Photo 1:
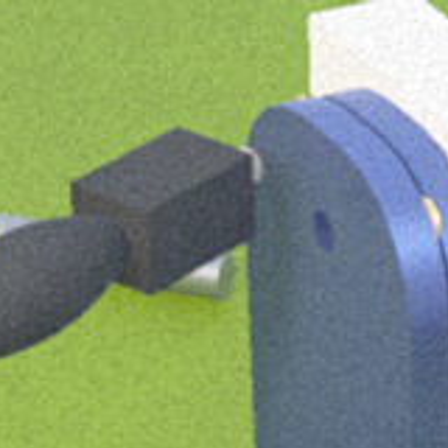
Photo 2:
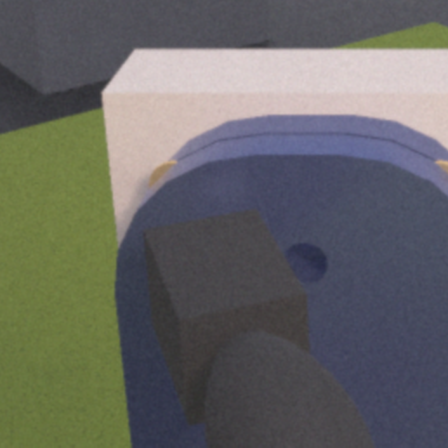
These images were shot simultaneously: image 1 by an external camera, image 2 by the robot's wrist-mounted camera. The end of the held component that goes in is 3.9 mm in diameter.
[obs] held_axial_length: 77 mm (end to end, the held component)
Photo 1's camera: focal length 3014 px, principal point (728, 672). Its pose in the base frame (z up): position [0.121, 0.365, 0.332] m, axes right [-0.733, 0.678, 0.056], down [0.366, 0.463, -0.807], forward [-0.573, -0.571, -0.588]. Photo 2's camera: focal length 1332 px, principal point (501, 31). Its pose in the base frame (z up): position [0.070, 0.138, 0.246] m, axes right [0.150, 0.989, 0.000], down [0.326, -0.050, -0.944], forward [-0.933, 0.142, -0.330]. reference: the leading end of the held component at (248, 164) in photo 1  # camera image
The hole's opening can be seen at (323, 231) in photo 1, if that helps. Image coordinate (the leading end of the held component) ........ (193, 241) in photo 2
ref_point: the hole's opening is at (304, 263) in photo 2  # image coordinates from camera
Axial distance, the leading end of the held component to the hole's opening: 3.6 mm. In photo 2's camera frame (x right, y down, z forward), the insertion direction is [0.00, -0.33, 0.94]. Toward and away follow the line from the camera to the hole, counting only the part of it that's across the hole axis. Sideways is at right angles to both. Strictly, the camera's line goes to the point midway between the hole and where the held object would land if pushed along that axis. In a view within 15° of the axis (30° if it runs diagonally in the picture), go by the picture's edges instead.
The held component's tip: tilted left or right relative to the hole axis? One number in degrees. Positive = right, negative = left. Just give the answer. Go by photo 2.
-22

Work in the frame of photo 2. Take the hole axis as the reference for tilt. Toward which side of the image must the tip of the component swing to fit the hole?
Right

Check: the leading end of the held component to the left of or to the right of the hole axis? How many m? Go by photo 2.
left, 0.0105 m

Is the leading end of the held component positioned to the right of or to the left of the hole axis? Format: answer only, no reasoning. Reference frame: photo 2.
left

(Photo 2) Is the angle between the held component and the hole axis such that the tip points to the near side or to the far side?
far side

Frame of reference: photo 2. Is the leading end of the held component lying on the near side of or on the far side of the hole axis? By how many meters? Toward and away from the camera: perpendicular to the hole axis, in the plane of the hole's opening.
near side, 0.0005 m
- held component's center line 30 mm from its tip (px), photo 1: (50, 272)
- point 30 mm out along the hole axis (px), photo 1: (54, 298)
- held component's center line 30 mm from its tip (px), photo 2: (275, 419)
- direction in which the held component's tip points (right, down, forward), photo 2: [-0.40, -0.30, 0.87]
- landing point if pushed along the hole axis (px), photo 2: (201, 223)
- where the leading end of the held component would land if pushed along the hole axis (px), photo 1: (279, 157)

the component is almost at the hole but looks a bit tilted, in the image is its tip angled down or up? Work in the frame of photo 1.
its tip is angled up.

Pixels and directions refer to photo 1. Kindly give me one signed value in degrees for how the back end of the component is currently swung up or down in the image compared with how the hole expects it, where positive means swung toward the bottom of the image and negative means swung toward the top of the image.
+11°

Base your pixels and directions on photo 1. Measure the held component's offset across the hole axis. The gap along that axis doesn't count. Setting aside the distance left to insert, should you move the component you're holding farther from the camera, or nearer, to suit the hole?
Nearer
